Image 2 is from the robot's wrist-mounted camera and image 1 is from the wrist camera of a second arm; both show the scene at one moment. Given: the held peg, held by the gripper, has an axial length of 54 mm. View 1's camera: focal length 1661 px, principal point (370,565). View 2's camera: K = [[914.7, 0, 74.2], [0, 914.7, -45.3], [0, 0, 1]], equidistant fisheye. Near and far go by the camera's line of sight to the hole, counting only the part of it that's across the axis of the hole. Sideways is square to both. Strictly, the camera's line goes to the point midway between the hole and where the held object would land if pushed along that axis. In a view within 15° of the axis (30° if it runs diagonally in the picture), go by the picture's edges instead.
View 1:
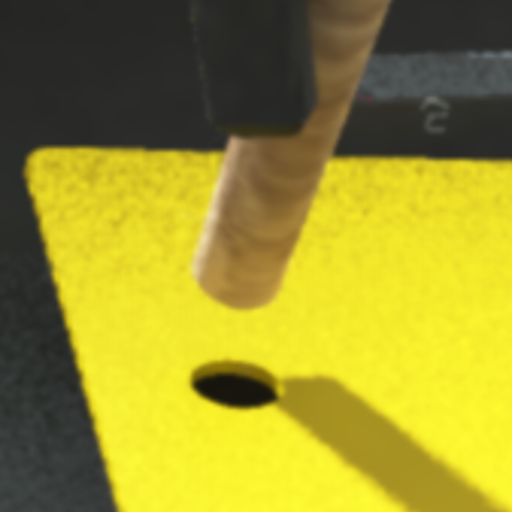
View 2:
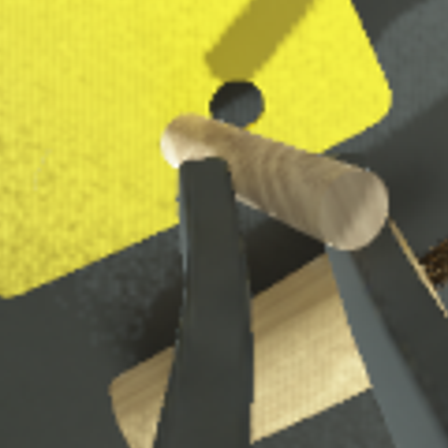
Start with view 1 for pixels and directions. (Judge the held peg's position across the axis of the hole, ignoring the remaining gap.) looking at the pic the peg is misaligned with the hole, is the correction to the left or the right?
to the right

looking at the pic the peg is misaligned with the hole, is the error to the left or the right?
to the left

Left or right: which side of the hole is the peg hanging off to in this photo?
left

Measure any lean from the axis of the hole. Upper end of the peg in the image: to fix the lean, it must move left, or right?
left

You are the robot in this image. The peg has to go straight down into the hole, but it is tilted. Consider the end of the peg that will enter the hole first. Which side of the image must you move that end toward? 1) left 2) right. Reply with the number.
2

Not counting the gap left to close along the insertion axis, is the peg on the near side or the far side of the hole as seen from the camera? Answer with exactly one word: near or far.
far

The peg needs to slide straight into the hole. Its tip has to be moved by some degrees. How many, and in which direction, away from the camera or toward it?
19 degrees, toward the camera.

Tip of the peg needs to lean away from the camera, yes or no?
No

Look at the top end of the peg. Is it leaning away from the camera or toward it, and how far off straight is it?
Toward the camera, 19 degrees
